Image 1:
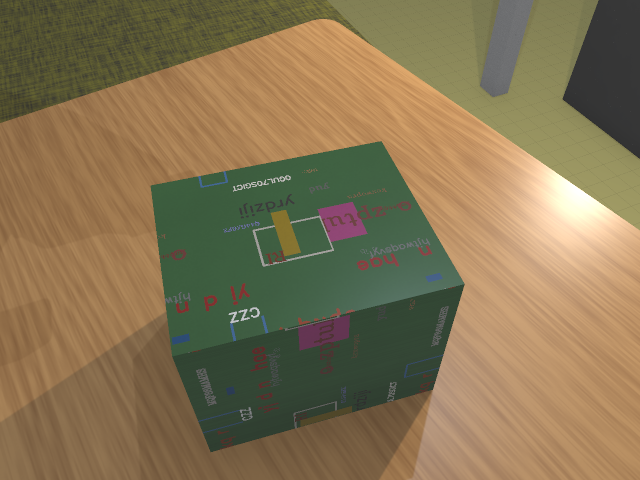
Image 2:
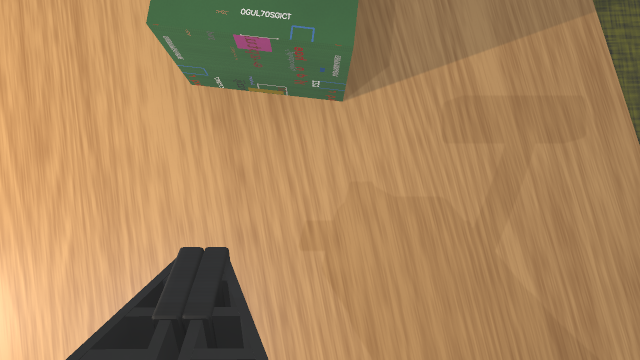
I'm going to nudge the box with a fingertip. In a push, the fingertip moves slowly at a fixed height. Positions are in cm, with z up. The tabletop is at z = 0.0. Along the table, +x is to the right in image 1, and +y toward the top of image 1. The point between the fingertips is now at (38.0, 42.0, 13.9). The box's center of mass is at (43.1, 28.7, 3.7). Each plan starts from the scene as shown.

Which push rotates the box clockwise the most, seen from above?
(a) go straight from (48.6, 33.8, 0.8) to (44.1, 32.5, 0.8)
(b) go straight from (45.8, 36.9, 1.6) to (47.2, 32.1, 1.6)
(b)

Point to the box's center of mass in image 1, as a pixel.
(298, 292)

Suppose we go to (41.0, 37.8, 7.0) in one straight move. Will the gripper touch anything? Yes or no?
No

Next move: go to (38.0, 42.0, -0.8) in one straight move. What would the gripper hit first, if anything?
The table
